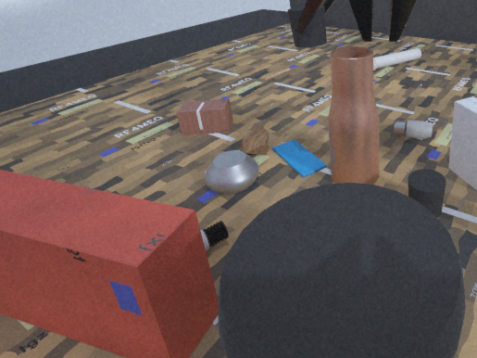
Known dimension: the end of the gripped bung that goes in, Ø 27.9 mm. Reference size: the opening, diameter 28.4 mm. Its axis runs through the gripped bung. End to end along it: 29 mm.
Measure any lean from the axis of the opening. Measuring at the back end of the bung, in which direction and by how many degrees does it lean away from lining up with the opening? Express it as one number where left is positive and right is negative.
+4°
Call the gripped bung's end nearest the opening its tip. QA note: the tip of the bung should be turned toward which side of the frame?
Left
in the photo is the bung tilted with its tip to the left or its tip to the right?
right
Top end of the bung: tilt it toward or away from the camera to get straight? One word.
toward
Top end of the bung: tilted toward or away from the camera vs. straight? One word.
away
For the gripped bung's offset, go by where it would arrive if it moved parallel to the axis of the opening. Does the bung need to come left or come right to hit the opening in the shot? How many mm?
Right, 32.7 mm
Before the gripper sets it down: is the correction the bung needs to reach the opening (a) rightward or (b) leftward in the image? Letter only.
a
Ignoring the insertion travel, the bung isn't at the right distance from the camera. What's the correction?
Bring it closer to the camera.
